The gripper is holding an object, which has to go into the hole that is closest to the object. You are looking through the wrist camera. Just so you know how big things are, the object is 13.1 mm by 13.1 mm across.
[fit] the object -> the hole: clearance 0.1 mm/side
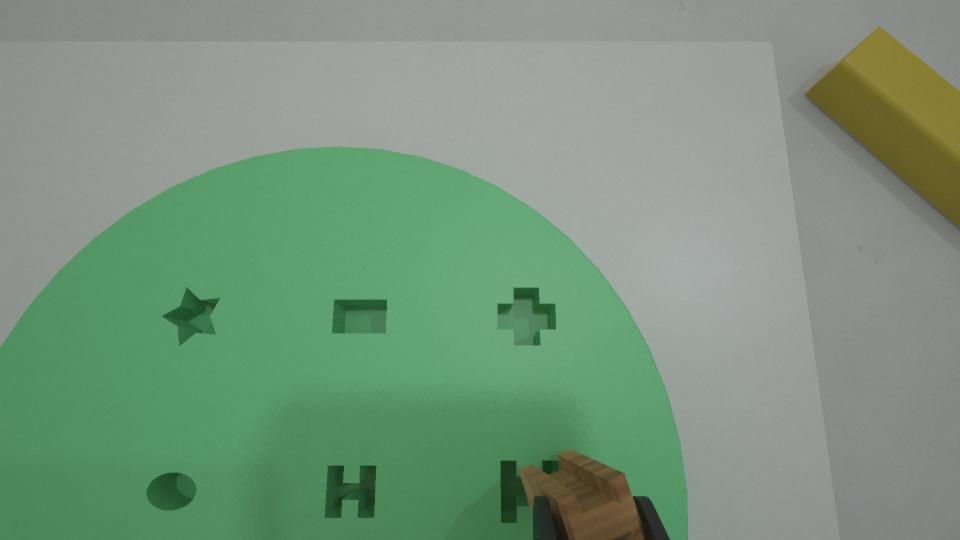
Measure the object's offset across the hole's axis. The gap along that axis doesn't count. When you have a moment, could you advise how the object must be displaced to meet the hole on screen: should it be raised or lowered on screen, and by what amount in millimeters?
Lowered, 1 mm
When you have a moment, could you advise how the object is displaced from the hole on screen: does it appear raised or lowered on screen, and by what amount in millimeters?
Raised, 1 mm
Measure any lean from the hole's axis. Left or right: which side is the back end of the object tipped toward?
Right
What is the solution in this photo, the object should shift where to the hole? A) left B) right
A
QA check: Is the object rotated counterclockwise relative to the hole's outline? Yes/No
Yes
